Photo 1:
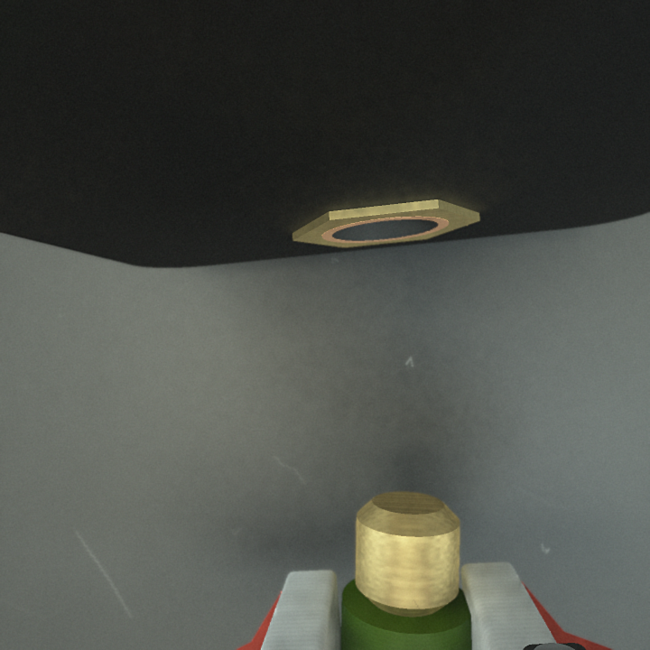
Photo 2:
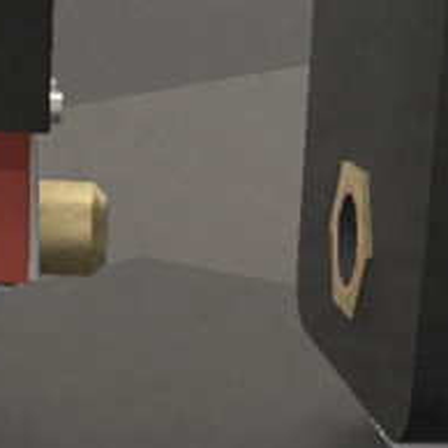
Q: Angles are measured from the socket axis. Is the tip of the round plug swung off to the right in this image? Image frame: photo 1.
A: Yes.
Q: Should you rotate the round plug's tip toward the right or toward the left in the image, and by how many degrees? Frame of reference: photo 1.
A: Toward the left, 6°
